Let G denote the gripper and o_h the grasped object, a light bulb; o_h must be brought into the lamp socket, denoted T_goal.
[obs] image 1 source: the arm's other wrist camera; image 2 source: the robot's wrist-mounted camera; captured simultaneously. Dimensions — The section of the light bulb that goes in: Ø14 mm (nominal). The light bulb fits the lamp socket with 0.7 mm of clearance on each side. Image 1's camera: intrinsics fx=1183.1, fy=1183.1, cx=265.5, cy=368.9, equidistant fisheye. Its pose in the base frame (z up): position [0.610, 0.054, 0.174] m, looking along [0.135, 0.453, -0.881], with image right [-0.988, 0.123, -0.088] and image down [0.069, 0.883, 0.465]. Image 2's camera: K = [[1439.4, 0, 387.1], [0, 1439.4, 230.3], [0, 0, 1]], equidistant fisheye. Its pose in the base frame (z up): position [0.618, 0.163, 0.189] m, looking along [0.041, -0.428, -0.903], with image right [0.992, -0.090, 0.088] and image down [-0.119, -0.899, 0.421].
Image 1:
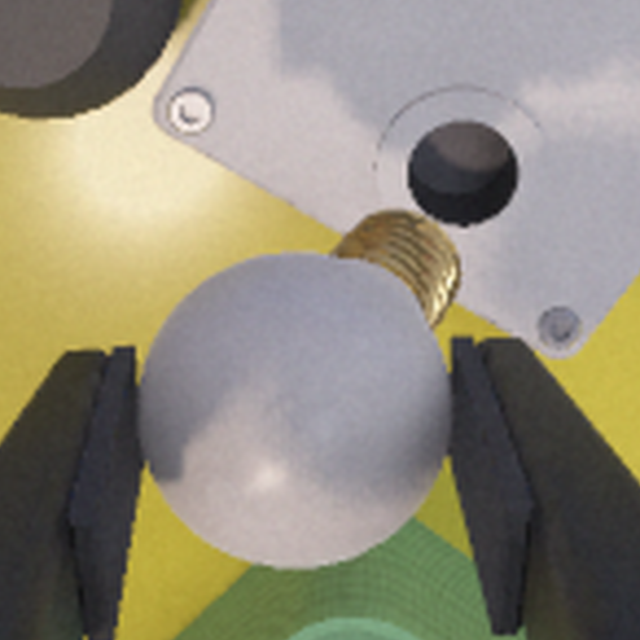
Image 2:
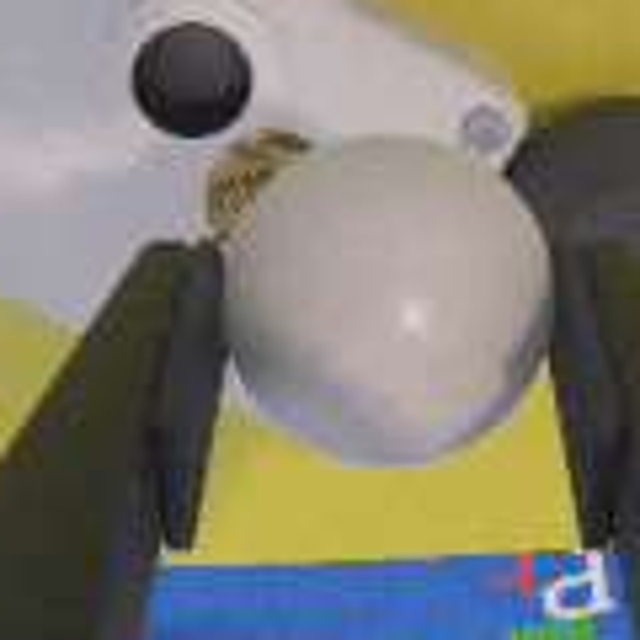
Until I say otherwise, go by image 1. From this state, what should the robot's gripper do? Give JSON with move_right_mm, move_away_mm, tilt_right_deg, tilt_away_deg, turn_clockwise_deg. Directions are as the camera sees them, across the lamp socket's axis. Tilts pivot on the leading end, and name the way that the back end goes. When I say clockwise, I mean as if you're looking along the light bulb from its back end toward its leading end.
{"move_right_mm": 8.6, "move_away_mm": 2.0, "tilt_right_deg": 20, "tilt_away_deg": -1, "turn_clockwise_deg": 0}
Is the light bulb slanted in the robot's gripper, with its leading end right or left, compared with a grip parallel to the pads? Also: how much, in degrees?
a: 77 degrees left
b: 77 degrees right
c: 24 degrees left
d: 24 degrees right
d
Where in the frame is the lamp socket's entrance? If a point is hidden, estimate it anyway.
(463, 174)
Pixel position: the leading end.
(403, 263)
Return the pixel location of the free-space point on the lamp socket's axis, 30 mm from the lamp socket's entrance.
(480, 257)
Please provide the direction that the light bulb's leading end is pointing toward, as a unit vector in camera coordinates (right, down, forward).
[0.41, -0.50, 0.77]
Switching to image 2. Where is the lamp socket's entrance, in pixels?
(191, 81)
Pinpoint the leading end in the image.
(264, 191)
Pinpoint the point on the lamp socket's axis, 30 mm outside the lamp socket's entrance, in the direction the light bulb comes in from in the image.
(180, 173)
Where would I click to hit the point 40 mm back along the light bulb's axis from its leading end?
(434, 341)
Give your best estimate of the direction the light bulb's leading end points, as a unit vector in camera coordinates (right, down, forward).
[-0.41, -0.32, 0.85]
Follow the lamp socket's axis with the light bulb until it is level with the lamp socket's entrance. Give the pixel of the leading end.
(262, 84)
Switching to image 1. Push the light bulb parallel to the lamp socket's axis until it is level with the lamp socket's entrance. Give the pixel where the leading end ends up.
(399, 168)
